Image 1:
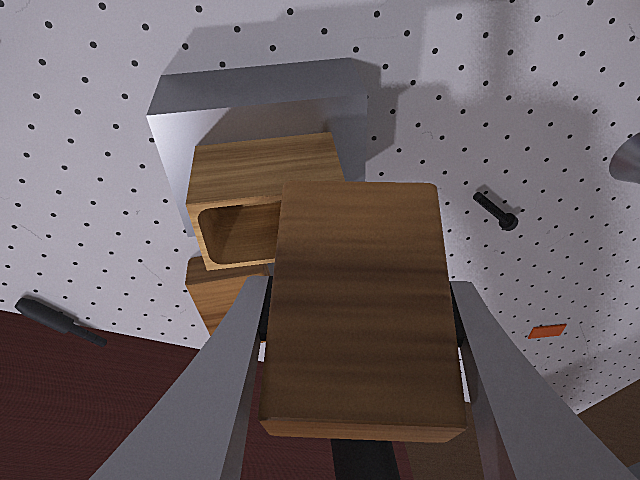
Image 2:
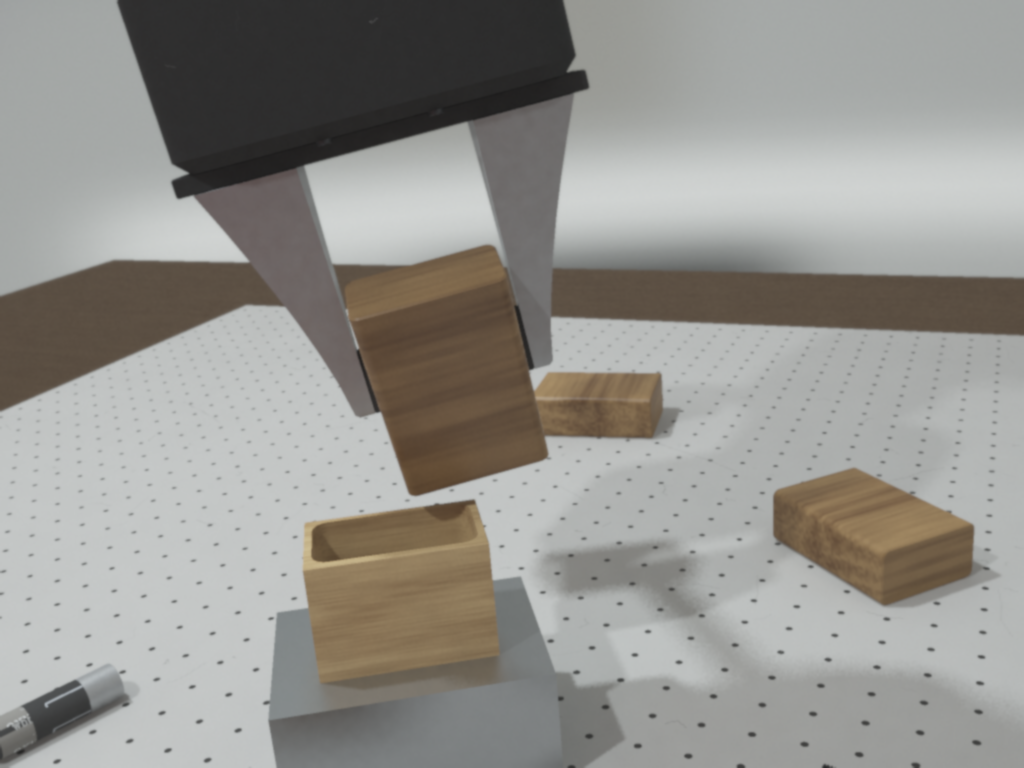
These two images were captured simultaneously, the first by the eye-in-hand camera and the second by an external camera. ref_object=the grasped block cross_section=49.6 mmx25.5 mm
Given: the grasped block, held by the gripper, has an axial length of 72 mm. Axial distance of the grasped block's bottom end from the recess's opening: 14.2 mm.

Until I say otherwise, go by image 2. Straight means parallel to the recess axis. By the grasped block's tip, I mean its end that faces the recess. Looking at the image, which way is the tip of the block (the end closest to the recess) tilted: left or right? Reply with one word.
right
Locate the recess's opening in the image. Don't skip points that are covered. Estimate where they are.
(393, 532)
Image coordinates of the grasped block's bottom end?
(474, 457)
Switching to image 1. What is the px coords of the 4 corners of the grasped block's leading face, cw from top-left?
(284, 180), (436, 182), (423, 226), (290, 223)
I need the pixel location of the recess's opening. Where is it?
(272, 231)
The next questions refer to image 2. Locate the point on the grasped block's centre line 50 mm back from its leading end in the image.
(440, 338)
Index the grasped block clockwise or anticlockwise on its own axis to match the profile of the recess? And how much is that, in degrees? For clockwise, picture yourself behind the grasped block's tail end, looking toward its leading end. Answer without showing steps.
anticlockwise, 1°
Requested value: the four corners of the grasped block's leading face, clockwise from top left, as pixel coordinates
(403, 455), (534, 418), (549, 459), (411, 498)
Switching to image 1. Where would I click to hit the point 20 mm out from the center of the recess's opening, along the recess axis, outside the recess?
(275, 268)
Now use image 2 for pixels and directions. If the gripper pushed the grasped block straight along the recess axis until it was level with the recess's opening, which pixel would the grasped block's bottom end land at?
(478, 494)
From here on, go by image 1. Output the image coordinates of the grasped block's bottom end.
(357, 204)
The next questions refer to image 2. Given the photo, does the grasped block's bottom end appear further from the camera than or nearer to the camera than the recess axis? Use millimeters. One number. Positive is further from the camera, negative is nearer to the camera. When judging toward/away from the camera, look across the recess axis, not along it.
21.7
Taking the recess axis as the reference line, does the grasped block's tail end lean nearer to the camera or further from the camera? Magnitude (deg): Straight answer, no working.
nearer, 15°
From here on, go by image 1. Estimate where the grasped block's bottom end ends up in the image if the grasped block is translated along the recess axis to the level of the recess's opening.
(350, 180)
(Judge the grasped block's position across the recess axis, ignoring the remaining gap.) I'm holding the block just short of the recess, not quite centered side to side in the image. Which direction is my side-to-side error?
Rightward.
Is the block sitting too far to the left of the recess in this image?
No
